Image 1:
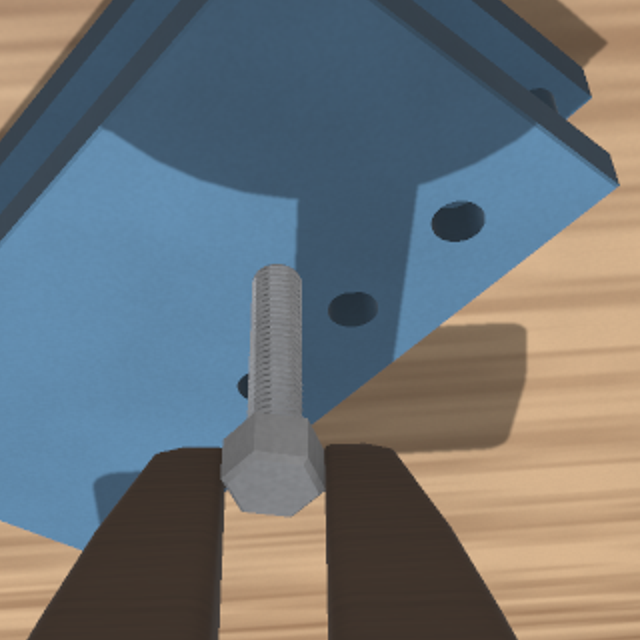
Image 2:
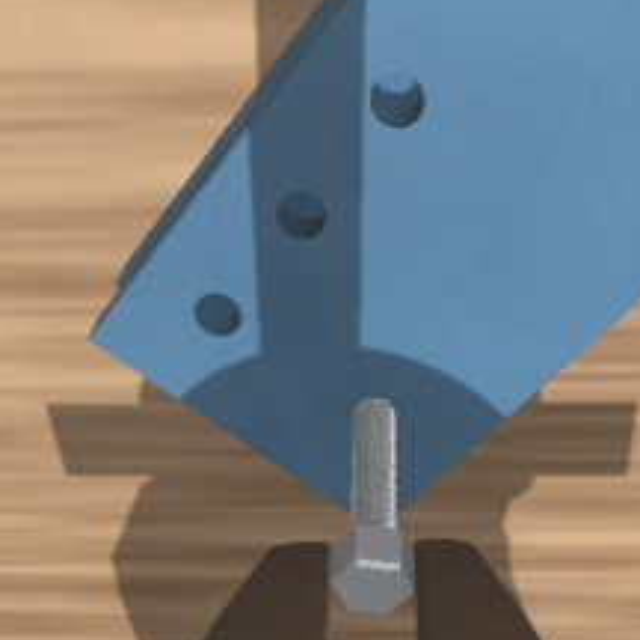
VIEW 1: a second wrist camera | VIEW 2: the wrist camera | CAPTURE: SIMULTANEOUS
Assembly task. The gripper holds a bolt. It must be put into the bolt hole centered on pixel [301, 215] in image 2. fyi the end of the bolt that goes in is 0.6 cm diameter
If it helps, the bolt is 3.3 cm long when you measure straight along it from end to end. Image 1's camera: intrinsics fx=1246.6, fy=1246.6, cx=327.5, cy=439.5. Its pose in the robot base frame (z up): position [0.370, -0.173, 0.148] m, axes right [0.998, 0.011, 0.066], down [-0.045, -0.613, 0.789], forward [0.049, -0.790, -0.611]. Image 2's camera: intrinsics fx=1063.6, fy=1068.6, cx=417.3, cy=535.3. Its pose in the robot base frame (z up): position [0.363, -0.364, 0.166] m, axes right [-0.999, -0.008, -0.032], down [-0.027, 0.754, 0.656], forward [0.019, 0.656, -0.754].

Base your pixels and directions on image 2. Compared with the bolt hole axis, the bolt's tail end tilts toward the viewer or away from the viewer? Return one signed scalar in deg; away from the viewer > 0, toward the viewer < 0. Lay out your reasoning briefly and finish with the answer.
Tip at x=375, y=413
30 mm back along its center line: x=372, y=573
If it were straight, that would be at x=359, y=556
The difference has a component of 15.7 px away from the viewer
At about 6.12 px/mm, that's 15.7 / 6.12 = 2.6 mm
Its tail end leans asin(2.6 / 30) = 5° that way, so its tip points toward the viewer
Final answer: 5

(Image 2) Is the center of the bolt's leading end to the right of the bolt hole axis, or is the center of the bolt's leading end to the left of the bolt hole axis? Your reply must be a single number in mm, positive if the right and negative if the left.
14.9

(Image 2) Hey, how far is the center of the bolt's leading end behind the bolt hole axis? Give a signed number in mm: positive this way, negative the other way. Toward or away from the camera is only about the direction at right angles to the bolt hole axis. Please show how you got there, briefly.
Image 2: tip at x=375, y=413, bolt hole at x=301, y=215
Image 1: tip at x=277, y=282, bolt hole at x=353, y=309
Let g be the gap along the axis, d the offset away from image 2's camera, and s the offset to the right in image 2
s ≈ 14.9 mm
In image 2 it looks 22.7 mm out along the axis: 0.43 g + 0.9 d - 0.1 s = 22.7
In image 1 it looks -4.2 mm out along the axis: 0.73 g - 0.66 d - 0.2 s = -4.2
Solving: g = 15.8 mm, d = 19.3 mm
Final answer: 19.3

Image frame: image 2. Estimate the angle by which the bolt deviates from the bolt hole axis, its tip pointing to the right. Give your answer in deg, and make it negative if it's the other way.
-4
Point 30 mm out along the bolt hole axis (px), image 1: x=371, y=481
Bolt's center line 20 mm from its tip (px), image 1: x=275, y=400
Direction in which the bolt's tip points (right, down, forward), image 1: [-0.02, -0.73, 0.69]
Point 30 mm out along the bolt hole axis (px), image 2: x=272, y=325
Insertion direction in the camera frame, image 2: [0.03, -0.66, 0.75]
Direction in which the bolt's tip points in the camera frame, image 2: [-0.02, -0.73, 0.69]
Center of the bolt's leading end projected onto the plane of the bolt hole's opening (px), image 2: x=381, y=353
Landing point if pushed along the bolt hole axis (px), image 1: x=272, y=193

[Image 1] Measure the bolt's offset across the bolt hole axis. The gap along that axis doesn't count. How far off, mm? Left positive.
9.5 mm

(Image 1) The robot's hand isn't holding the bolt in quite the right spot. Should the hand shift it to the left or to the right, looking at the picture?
It should shift it to the right.
